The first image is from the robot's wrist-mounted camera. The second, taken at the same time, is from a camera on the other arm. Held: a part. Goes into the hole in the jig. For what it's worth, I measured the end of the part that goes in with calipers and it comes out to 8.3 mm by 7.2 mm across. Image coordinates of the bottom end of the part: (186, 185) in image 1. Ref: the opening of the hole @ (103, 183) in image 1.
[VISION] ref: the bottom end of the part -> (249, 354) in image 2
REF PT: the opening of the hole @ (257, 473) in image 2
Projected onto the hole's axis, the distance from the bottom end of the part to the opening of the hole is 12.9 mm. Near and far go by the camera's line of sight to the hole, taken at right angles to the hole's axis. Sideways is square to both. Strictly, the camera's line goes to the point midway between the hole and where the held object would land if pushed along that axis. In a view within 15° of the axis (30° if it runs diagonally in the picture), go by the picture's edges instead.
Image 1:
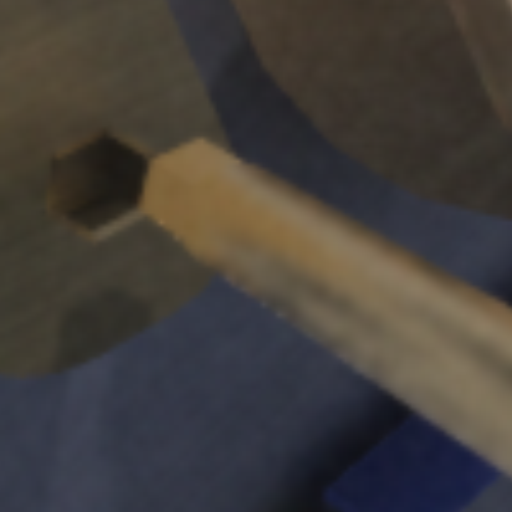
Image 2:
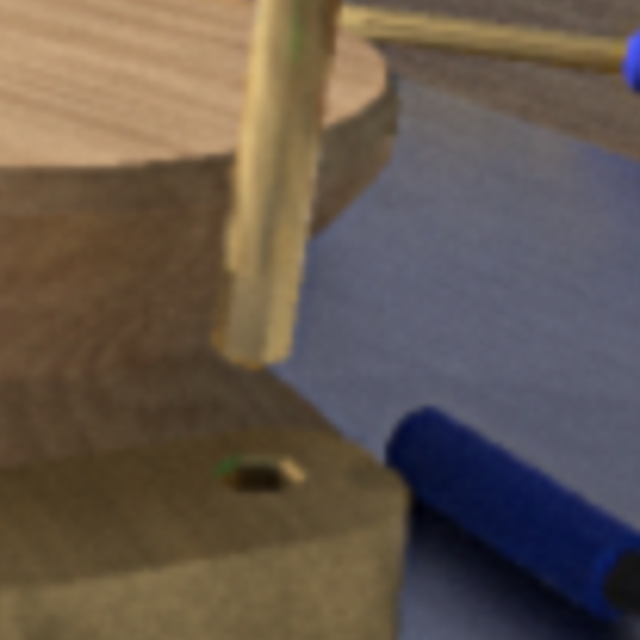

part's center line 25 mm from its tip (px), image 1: (310, 262)
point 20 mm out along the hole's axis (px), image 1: (183, 216)
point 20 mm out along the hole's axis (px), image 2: (263, 301)
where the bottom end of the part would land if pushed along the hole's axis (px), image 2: (245, 462)
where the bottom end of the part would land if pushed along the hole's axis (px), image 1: (135, 166)
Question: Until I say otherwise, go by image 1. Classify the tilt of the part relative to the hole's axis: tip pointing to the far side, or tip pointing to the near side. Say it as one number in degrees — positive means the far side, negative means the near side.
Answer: -3.7
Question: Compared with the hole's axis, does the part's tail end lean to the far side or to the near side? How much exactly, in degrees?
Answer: 3.7° to the far side
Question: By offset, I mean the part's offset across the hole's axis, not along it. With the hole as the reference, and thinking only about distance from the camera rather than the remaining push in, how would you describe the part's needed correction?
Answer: Closer to the camera
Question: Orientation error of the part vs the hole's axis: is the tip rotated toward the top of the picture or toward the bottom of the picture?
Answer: up
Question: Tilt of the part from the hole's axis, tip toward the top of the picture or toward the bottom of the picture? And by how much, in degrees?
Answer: 4.6° up
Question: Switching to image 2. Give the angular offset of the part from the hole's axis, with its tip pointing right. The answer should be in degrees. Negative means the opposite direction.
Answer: -5.8
